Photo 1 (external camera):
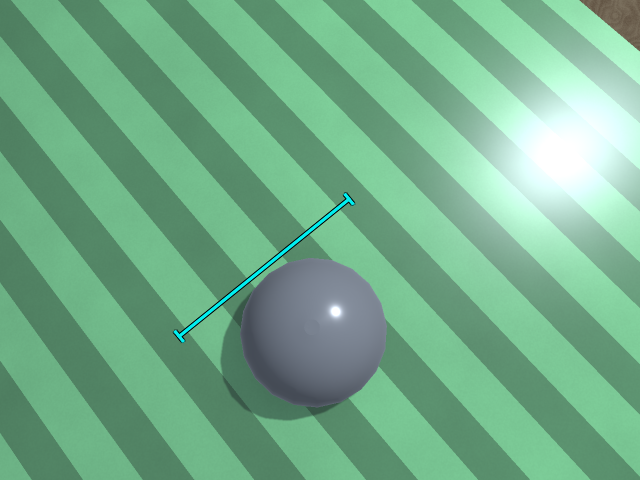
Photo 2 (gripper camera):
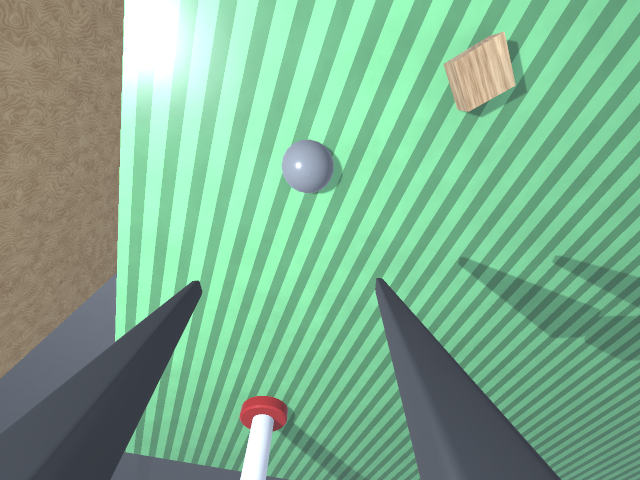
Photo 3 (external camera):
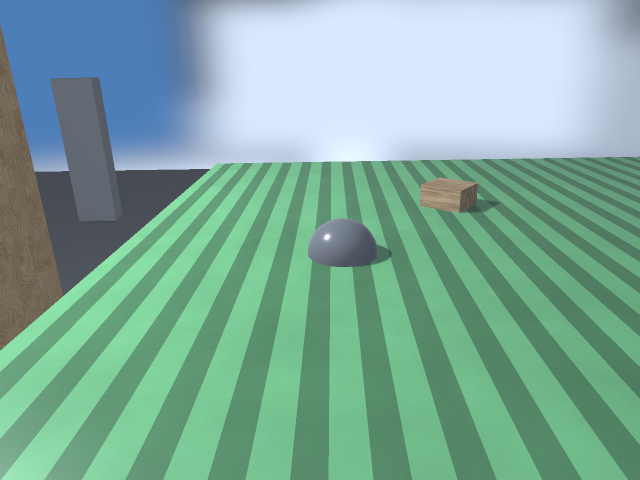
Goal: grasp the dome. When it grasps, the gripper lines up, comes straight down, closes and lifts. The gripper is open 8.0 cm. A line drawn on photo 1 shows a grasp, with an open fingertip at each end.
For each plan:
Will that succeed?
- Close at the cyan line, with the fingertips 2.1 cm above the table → No.
